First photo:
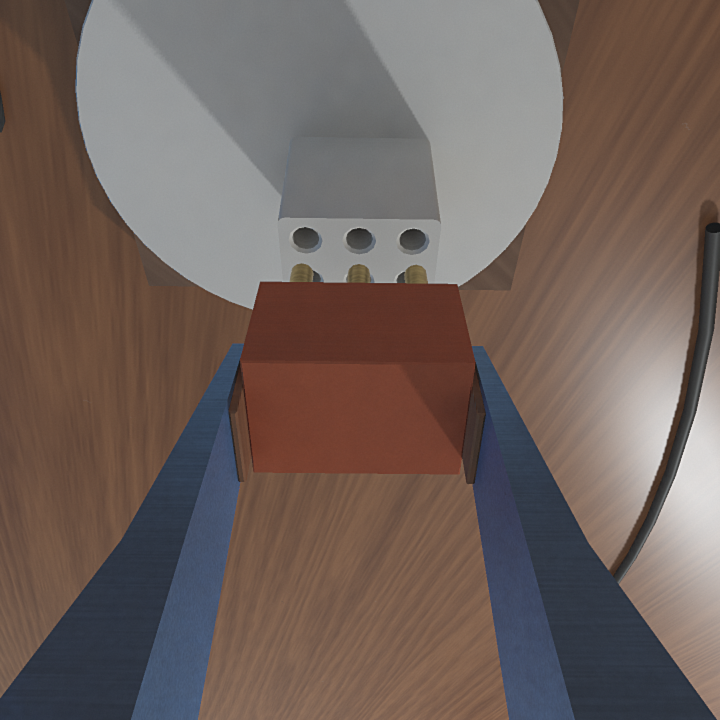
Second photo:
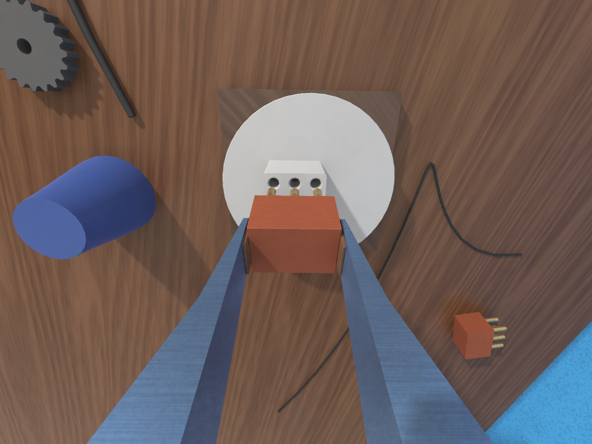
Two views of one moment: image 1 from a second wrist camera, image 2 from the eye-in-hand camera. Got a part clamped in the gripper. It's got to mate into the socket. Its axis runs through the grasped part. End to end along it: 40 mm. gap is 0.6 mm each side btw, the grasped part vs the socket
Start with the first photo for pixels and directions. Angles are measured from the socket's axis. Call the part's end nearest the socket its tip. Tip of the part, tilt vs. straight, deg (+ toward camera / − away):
-11°
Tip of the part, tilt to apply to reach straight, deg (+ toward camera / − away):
11°
